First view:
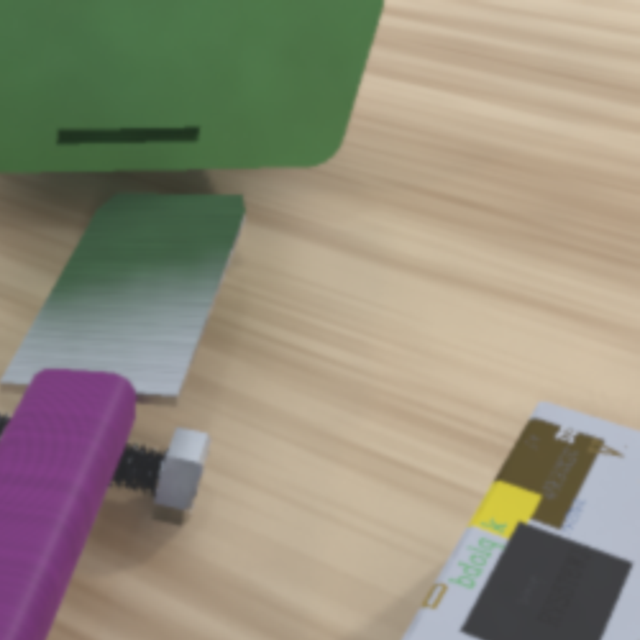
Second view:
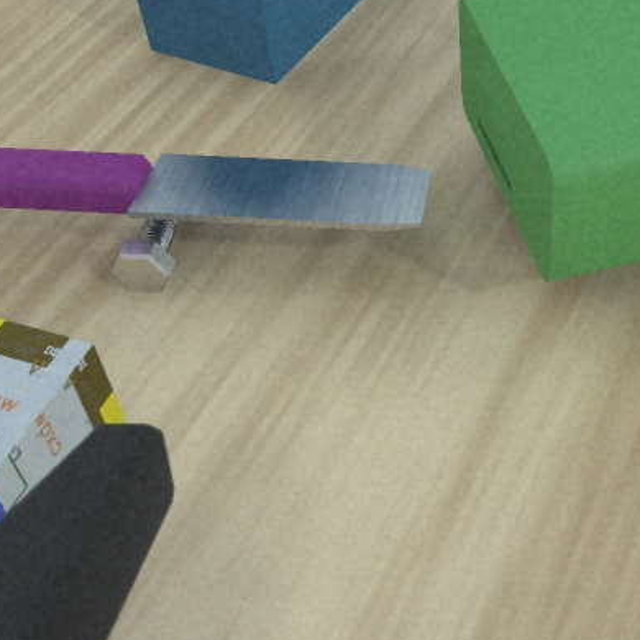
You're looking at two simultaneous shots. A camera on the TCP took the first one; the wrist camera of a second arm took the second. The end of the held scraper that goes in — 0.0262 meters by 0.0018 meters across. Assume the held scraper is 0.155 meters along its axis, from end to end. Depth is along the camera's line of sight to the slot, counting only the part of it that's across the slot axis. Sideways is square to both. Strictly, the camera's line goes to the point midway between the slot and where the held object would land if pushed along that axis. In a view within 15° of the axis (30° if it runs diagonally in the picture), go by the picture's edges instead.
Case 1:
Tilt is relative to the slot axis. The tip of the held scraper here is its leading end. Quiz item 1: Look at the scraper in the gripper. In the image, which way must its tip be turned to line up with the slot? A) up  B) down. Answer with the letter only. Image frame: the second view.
A
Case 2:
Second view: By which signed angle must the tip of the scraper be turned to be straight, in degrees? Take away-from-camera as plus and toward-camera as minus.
+15°
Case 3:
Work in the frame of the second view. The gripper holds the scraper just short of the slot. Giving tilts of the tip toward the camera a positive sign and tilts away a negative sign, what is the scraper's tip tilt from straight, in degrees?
+15°
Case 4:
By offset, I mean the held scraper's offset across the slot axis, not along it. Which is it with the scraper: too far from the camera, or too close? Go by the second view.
Too close to the camera, 3.4 mm.
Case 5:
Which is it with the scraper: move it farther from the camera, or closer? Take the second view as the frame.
Move it farther from the camera, 3.4 mm.
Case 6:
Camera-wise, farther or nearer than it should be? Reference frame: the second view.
Nearer
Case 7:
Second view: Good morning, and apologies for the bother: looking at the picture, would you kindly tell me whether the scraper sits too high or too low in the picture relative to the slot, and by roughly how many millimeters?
Too low, by 7.1 mm
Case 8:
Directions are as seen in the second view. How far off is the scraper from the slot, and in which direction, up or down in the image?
7.1 mm down
